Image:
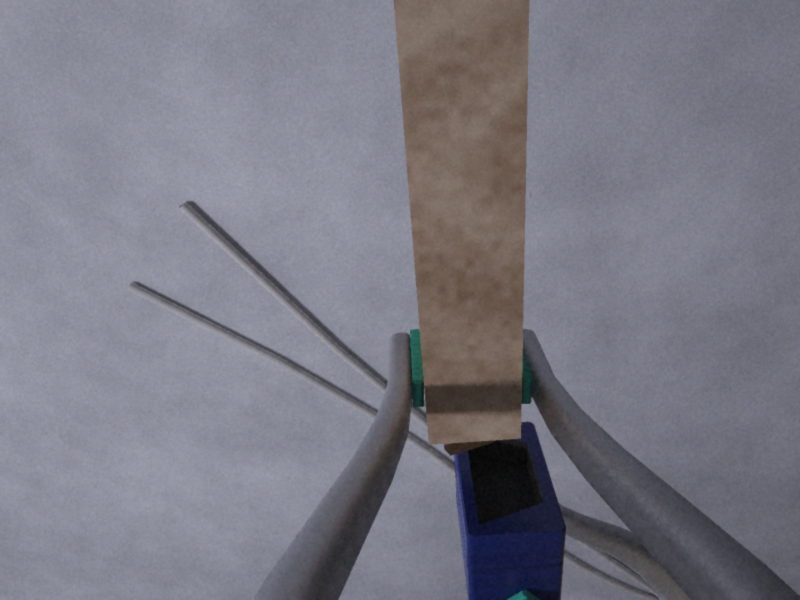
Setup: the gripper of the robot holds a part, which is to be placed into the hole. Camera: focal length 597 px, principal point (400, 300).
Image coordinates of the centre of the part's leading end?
(467, 423)
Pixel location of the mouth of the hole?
(503, 472)
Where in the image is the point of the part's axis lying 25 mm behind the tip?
(463, 315)
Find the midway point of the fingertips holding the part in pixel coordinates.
(461, 339)
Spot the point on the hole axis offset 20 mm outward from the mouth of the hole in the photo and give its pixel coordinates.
(503, 394)
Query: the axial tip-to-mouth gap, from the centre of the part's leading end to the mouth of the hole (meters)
0.0112
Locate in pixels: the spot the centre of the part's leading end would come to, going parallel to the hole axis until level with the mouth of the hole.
(469, 465)
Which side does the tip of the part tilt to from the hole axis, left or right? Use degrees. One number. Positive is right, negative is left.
0
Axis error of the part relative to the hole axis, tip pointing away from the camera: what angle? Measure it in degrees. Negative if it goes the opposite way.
0
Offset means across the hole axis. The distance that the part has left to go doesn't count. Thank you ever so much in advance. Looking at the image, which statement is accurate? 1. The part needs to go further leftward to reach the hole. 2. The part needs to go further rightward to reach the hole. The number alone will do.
2
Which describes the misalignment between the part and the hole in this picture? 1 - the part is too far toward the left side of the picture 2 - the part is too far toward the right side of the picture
1
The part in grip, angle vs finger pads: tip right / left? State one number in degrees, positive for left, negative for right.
-3
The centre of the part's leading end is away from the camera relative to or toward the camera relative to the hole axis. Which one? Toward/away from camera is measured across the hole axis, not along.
away
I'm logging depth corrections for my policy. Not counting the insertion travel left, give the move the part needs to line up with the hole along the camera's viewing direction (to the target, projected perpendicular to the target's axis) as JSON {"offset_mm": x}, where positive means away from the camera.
{"offset_mm": -1.8}
